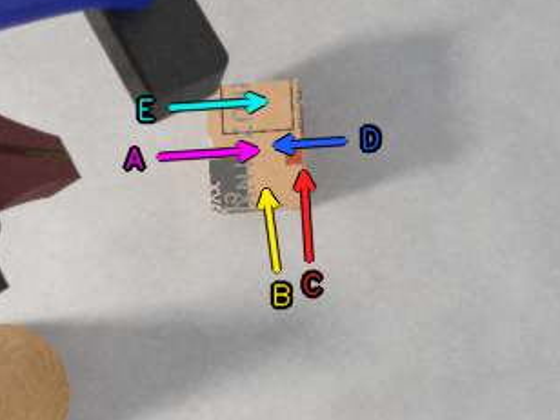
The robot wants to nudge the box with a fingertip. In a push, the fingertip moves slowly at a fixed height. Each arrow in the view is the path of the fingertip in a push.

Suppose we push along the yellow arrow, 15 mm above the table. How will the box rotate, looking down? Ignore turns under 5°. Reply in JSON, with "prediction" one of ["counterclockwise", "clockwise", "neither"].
{"prediction": "neither"}
